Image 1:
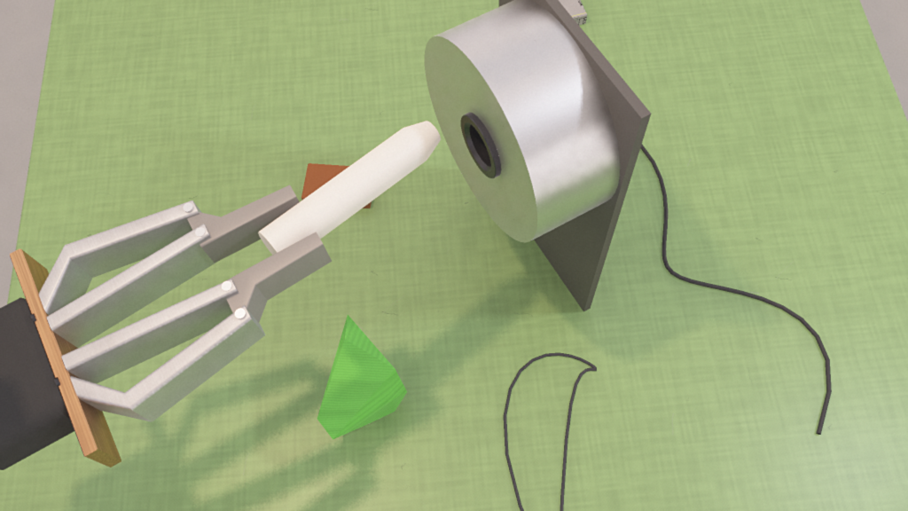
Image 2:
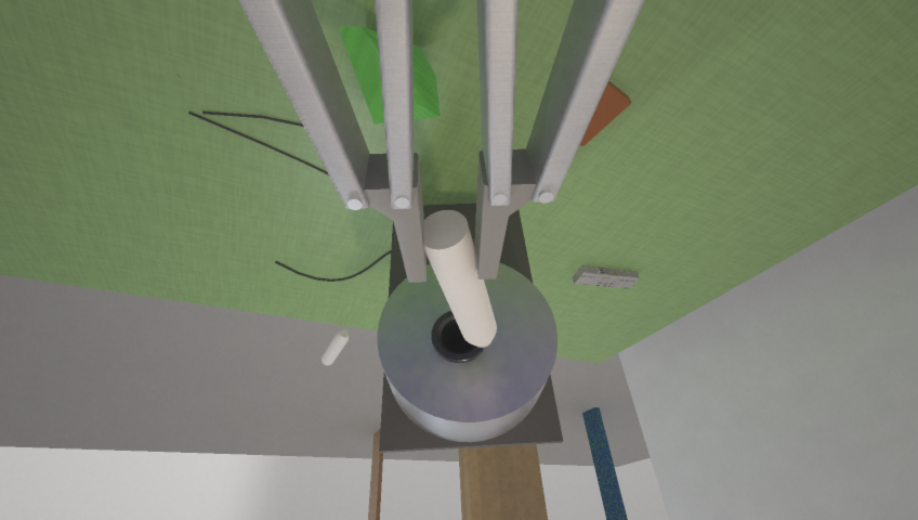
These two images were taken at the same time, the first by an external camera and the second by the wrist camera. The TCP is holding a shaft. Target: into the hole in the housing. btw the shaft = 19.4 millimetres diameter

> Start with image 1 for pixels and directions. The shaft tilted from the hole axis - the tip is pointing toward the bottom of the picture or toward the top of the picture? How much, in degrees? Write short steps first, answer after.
Tip at [432, 131]
50 mm back along its center line: [353, 189]
If it were straight, that would be at [341, 174]
The difference has a component of 18.4 px toward the bottom of the picture
At about 2.1 px/mm, that's 18.4 / 2.1 = 8.8 mm
Its tail end leans asin(8.8 / 50) = 10° that way, so its tip points toward the top of the picture
Answer: up, 10°
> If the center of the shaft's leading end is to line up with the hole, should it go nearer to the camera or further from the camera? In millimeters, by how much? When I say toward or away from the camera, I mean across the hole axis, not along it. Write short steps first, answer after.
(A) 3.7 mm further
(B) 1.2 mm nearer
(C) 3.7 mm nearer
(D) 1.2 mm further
Image 1: tip at [432, 131], hole at [477, 147]
Image 2: tip at [482, 337], hole at [459, 333]
Let g be the gap along the axis, d the offset away from image 1's camera, and s the offset downward in image 1
s ≈ -16.8 mm
In image 1 it looks 16.5 mm out along the axis: 0.96 g + 0.28 d + 0.01 s = 16.5
In image 2 it looks -1.9 mm out along the axis: 0.44 g + 0.8 d + 0.42 s = -1.9
Solving: g = 18.4 mm, d = -3.7 mm
Answer: A
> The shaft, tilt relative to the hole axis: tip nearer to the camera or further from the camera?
further
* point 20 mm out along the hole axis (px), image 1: [442, 164]
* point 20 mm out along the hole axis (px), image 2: [459, 318]
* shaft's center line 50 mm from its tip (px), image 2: [466, 293]
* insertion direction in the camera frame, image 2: [0.00, 0.60, 0.80]
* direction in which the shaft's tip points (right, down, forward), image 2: [0.20, 0.58, 0.79]
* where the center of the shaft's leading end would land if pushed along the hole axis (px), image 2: [480, 350]
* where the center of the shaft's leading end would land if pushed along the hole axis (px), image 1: [465, 115]
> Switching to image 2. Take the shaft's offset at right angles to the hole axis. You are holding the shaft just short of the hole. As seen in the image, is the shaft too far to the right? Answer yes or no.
Yes
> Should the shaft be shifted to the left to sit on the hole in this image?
Yes
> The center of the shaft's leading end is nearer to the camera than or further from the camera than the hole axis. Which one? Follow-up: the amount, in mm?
nearer, 10.3 mm
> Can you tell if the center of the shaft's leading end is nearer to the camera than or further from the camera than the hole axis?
nearer
